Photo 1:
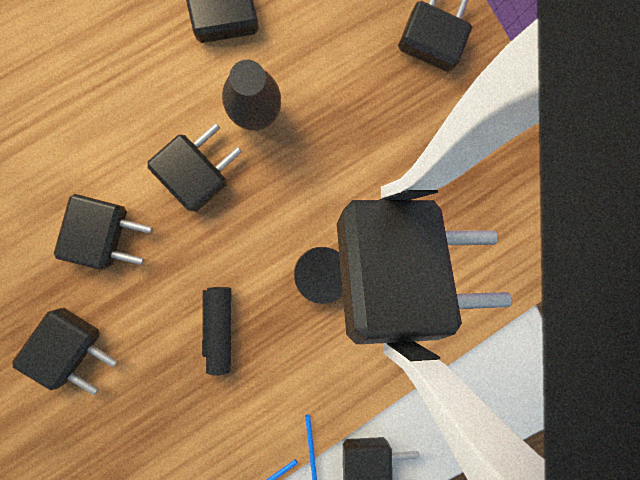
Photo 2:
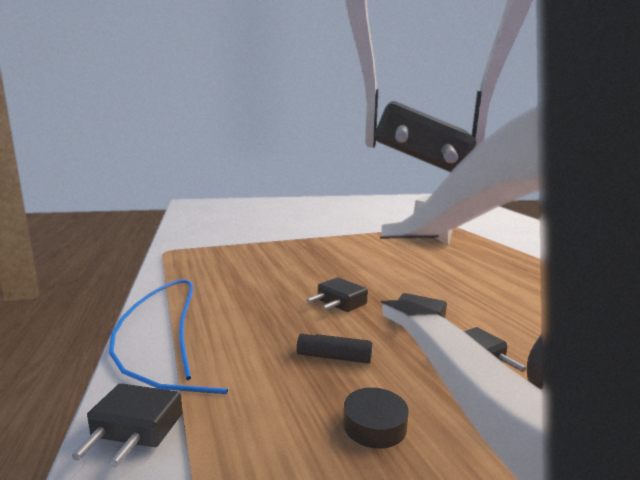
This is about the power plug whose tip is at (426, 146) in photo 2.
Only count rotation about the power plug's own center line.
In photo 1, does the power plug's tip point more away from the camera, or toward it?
away

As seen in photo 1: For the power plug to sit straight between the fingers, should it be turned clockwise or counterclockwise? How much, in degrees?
20.1° clockwise
